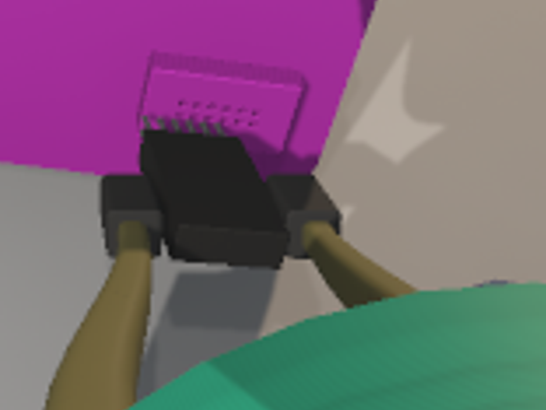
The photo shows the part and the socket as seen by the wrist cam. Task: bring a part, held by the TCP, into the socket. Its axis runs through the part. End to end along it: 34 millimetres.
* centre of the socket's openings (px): [218, 114]
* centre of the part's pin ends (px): [179, 128]
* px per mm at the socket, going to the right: 5.9
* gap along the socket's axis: 2.6 mm
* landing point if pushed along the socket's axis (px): [178, 118]
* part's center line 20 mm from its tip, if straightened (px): [186, 213]
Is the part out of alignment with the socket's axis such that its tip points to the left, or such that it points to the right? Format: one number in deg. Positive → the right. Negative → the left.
-10
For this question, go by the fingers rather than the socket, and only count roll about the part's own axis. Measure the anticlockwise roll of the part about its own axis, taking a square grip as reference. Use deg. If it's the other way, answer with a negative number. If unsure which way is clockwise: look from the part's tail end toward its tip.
-9
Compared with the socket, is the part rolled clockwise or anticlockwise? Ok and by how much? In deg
2° clockwise
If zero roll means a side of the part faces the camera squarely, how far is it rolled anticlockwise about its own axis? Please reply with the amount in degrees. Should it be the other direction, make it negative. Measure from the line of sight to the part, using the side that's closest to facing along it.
-32
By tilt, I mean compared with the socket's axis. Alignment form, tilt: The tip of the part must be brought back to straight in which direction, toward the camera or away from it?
The tip must be brought back 11° toward the camera.
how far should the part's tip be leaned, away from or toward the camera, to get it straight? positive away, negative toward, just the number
-11°
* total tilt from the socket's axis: 15°
